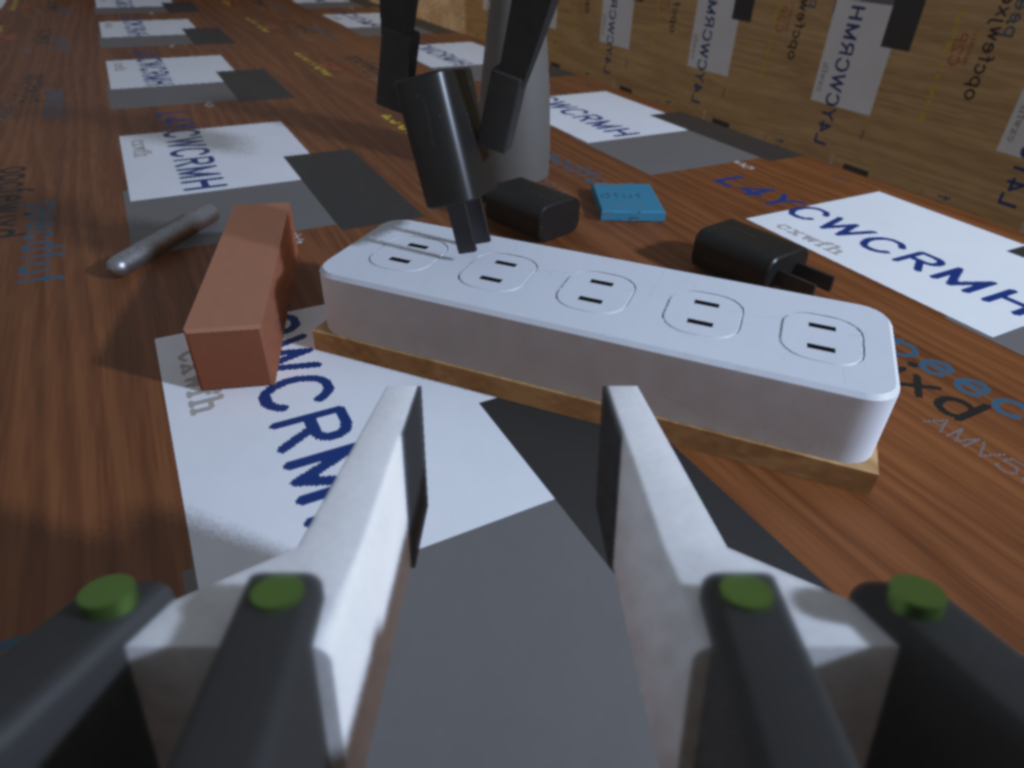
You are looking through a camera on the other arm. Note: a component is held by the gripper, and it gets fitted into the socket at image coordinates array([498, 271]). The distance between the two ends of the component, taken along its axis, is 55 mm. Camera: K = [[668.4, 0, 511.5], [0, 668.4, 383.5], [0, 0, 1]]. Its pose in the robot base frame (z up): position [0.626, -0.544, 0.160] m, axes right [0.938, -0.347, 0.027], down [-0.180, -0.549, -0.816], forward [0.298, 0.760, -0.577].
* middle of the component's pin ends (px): x=475, y=247
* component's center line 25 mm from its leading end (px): x=457, y=172
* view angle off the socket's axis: 64°
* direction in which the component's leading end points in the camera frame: [0.22, 0.90, 0.37]
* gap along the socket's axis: 3.0 mm
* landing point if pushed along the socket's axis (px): x=475, y=256

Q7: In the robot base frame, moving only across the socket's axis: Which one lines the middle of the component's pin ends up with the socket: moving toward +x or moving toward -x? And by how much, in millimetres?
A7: +x, 3.6 mm

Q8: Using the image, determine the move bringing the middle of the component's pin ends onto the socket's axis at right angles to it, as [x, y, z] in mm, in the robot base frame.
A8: [3.6, -13.4, 0.0]

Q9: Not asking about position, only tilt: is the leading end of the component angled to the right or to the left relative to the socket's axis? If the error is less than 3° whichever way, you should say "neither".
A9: right

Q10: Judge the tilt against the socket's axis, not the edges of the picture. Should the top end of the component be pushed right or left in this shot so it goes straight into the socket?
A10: Right.

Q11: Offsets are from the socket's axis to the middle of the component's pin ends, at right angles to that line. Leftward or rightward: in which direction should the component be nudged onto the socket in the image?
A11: Rightward

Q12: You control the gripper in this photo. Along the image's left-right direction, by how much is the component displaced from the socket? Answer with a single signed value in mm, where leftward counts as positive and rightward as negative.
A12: +7.7 mm

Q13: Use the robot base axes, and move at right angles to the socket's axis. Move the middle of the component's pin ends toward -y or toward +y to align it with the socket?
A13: -y

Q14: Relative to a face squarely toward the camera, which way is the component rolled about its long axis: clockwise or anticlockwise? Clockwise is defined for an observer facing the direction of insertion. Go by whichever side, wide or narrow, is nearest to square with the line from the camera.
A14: clockwise

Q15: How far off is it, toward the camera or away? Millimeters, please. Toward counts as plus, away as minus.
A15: -11.5 mm

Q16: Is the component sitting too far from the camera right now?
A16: Yes

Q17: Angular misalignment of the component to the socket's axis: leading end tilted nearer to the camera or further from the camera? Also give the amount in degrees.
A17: nearer, 13°

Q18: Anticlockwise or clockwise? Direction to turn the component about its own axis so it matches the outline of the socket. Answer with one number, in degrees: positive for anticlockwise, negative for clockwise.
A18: -3
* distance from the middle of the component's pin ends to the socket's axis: 13.9 mm
